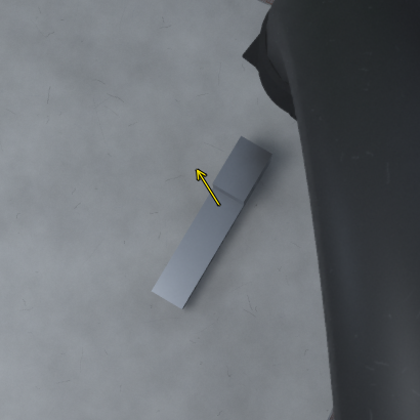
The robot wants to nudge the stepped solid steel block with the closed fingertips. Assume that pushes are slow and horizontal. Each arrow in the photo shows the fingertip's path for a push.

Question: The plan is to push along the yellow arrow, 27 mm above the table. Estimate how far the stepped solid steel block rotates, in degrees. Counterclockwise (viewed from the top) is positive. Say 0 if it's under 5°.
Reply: 0
